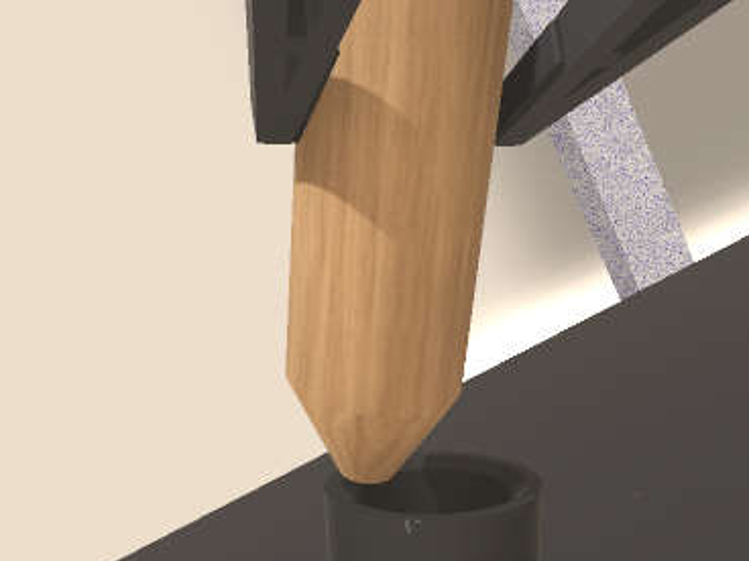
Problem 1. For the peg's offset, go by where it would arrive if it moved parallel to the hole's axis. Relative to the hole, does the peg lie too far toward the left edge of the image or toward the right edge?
It lies too far toward the left edge.

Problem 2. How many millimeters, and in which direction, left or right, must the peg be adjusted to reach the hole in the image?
11 mm, right

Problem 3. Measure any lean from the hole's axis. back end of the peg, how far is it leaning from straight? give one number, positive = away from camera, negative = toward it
-10°

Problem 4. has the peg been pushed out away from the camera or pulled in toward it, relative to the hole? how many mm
pulled in toward the camera, 4 mm

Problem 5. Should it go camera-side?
No.

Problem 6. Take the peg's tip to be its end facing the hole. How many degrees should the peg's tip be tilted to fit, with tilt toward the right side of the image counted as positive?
6°
